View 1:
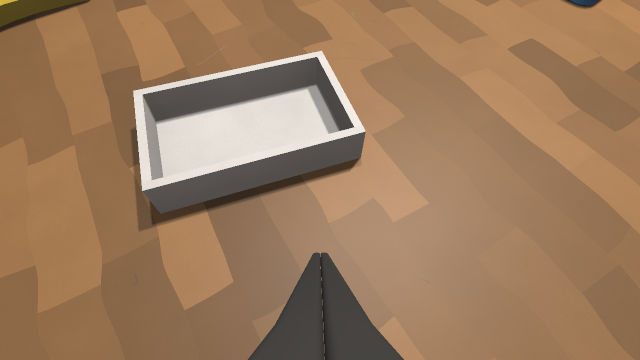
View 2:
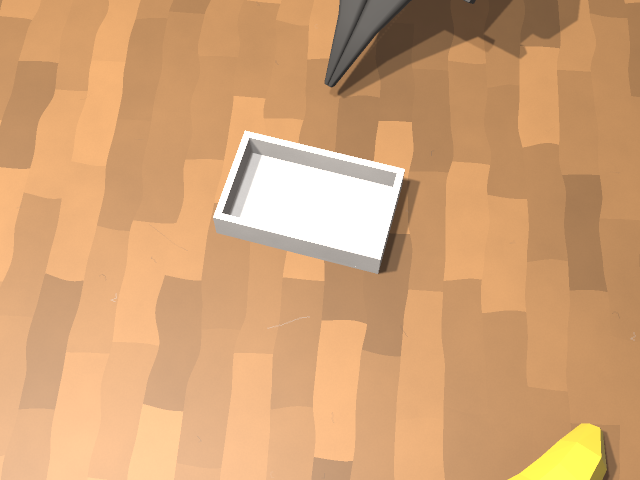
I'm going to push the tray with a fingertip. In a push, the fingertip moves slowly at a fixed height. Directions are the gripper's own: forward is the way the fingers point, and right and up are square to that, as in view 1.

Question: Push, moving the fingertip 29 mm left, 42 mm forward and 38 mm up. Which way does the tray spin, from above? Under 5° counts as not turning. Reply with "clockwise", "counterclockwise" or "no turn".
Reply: no turn

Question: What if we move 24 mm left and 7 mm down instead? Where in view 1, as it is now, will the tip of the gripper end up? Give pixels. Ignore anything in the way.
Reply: (257, 276)
